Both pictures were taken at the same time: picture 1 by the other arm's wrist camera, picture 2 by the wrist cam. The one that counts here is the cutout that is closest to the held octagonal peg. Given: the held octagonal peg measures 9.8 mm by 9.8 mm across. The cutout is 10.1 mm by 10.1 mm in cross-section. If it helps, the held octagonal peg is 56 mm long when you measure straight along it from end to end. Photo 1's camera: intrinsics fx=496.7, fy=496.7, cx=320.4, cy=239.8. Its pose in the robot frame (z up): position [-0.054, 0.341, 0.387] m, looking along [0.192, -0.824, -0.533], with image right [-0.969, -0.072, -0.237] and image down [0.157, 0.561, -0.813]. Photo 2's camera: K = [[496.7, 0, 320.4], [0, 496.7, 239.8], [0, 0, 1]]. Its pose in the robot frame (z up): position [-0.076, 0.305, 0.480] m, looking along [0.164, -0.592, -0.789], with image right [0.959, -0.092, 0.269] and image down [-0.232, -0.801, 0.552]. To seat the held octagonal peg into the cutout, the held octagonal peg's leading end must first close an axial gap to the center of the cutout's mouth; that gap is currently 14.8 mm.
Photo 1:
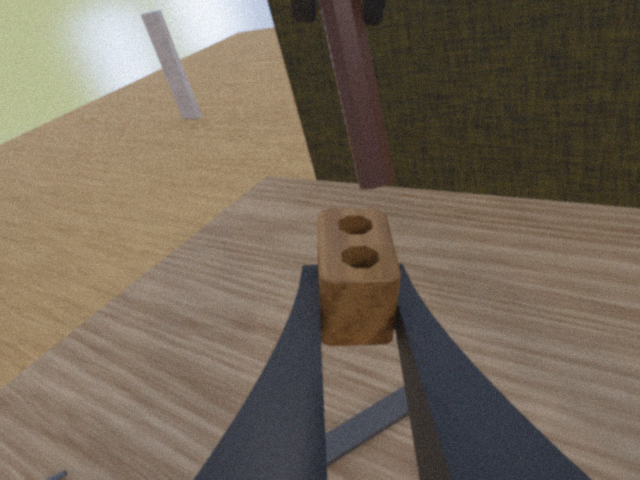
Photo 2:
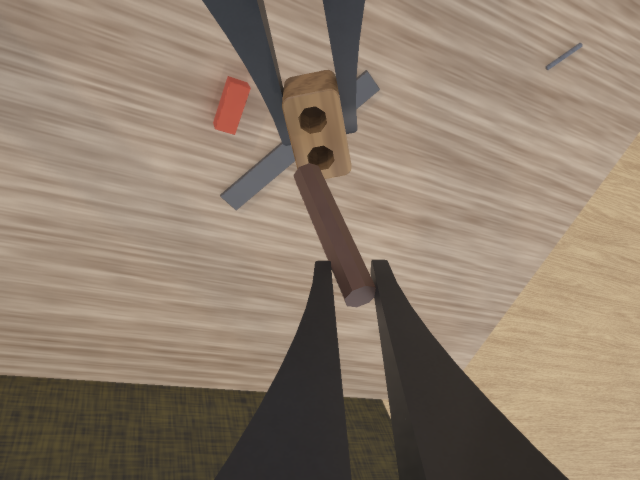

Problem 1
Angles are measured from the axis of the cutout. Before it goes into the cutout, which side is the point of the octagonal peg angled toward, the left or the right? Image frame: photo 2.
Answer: It's angled toward the left.
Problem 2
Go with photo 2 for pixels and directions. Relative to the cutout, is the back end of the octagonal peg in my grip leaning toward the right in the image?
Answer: Yes
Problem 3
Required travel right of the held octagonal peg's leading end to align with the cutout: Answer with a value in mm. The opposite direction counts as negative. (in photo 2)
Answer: 5.4
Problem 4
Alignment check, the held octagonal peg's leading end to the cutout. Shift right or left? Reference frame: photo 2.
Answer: right
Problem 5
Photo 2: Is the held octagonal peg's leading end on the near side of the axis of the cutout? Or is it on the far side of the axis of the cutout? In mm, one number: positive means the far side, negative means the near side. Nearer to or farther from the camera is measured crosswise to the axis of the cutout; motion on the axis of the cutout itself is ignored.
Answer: -0.9
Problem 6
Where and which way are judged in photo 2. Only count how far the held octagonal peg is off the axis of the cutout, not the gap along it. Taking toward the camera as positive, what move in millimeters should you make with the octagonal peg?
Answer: -0.9 mm
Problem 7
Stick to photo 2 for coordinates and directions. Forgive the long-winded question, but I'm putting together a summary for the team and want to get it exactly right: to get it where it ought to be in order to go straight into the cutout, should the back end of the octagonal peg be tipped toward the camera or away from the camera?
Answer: Toward
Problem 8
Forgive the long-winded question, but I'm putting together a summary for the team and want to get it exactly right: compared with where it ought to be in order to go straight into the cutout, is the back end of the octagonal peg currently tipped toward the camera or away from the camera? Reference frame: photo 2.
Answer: Away
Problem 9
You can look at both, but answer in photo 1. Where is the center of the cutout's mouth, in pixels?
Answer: (355, 224)
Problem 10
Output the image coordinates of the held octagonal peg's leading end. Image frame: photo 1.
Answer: (376, 183)
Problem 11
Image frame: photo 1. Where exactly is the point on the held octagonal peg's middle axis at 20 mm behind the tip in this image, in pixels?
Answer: (362, 111)
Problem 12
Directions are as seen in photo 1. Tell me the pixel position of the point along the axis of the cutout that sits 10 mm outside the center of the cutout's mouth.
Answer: (356, 195)
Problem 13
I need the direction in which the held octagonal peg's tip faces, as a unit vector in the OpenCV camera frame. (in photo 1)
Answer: [0.23, 0.92, 0.31]
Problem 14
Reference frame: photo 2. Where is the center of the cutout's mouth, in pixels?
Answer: (320, 158)
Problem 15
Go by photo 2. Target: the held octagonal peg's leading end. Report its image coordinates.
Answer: (307, 174)
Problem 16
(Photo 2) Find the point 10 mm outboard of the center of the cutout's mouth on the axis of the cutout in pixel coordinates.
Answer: (321, 170)
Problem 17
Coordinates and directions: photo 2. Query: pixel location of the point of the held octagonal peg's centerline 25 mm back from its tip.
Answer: (328, 222)
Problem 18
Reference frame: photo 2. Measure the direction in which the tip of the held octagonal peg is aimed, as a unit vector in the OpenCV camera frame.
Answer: [-0.30, -0.73, 0.62]
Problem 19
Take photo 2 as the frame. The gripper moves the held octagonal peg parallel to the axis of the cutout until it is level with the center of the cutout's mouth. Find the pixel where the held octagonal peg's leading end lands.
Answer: (306, 156)
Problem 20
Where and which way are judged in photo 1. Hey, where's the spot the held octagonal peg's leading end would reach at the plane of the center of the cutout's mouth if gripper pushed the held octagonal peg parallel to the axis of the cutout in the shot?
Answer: (373, 227)
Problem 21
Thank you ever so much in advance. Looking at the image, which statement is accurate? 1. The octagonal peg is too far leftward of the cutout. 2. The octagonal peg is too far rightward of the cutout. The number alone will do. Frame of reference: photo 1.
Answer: 2
